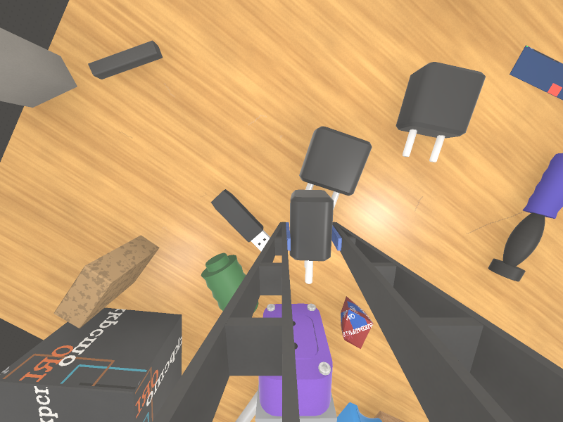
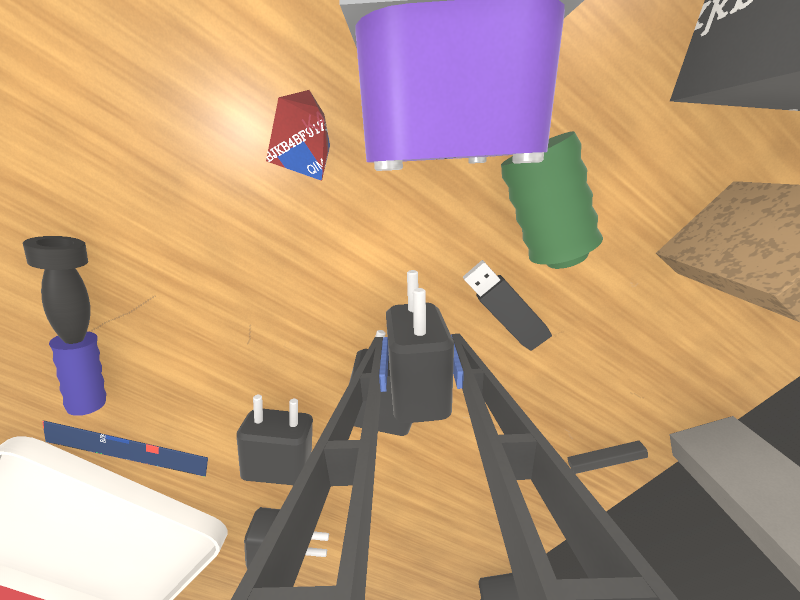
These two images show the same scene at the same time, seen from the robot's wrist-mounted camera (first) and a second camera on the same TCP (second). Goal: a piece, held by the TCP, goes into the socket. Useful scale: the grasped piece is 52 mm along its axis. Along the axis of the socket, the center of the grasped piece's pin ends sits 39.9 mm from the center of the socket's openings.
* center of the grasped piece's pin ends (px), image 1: (308, 274)
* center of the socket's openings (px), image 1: (292, 333)
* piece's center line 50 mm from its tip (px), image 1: (310, 197)
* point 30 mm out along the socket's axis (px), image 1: (292, 293)
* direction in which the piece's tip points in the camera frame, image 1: [0.00, 0.98, 0.21]
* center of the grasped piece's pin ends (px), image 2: (415, 280)
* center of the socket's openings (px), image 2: (445, 158)
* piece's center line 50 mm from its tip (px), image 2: (418, 388)
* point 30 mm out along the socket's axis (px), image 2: (445, 256)
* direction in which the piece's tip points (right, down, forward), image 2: [-0.04, -0.91, -0.41]
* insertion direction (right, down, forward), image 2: [-0.05, -0.92, -0.40]
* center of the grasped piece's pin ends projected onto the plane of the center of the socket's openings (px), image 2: (411, 160)
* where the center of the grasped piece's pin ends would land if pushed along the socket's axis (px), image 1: (306, 327)
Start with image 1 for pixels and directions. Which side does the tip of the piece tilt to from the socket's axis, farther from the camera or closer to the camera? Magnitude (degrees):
closer, 0.9 deg
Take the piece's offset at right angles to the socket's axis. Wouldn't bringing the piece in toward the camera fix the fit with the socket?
Yes
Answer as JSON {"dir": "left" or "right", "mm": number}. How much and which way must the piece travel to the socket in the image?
{"dir": "left", "mm": 9.4}
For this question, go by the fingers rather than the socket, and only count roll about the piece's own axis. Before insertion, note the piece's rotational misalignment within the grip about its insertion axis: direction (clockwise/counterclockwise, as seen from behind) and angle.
Clockwise, 4.6°
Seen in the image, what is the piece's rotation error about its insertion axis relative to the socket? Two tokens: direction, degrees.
clockwise 5.0
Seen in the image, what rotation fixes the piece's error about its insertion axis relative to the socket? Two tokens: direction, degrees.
anticlockwise 5.0
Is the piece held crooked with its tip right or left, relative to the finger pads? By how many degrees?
left, 0.2 deg
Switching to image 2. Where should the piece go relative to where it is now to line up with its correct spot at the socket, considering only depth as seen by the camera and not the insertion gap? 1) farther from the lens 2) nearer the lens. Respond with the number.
2
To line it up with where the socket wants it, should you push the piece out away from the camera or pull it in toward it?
Pull in
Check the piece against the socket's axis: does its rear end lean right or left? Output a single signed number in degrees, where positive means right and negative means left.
-0.4
